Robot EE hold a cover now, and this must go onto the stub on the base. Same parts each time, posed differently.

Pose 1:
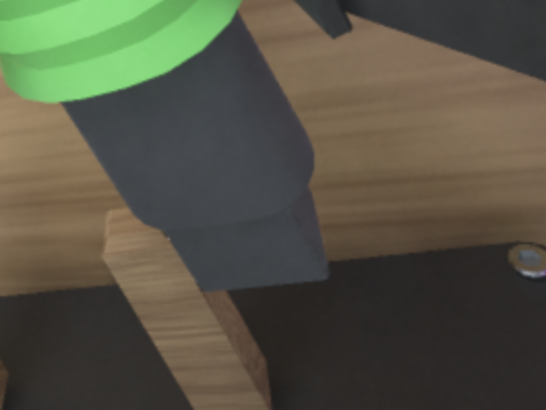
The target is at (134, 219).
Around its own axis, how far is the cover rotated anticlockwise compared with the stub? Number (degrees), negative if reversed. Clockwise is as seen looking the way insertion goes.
-1

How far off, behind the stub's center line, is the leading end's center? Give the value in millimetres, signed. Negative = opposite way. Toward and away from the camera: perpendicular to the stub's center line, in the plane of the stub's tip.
-15

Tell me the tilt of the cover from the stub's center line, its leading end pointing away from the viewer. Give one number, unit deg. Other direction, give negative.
+1

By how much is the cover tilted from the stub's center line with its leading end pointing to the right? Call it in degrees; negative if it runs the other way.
+2

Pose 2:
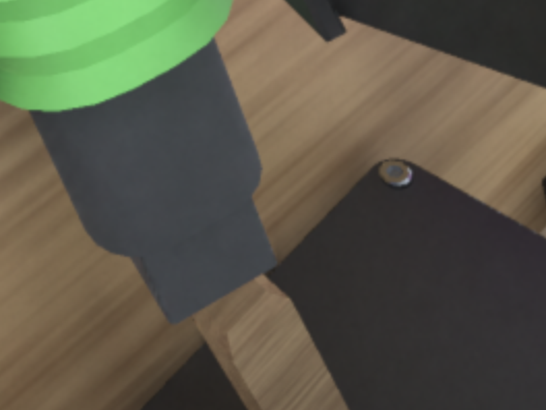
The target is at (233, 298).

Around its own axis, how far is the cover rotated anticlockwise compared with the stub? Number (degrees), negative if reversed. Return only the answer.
-10

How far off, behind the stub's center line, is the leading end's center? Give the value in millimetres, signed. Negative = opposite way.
0

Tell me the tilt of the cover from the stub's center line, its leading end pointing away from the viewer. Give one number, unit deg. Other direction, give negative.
-5

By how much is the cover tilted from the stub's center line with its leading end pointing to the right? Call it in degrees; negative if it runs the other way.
-6

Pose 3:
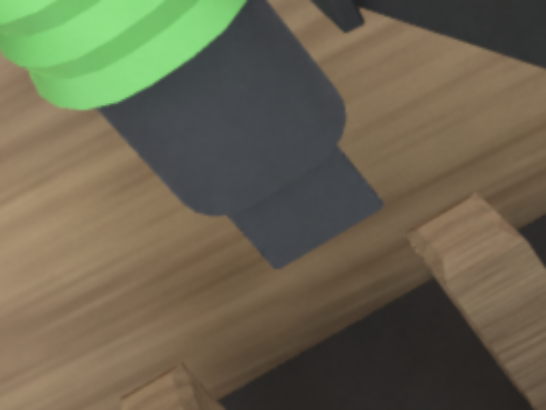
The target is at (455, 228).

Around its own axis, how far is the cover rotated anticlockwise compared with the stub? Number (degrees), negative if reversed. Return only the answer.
-2

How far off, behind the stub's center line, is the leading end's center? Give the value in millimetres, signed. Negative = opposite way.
-1

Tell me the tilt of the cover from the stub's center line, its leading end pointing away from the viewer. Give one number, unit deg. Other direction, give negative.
0

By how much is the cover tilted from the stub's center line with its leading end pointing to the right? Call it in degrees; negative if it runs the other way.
+2

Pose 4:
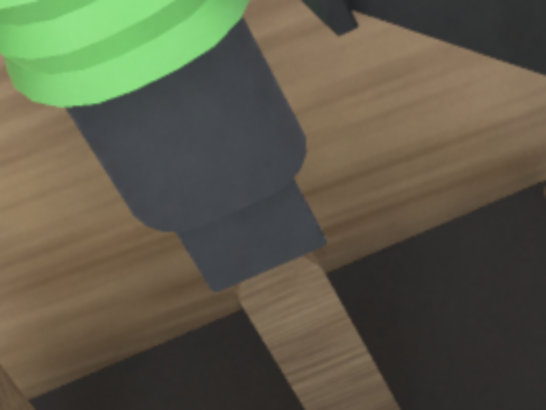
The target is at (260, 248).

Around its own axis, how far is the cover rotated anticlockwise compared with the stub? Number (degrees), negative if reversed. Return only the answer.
0

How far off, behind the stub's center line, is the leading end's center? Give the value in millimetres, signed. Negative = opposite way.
0

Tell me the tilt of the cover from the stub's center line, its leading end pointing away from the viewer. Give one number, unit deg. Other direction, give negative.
0

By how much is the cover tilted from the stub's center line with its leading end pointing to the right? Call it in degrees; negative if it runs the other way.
0
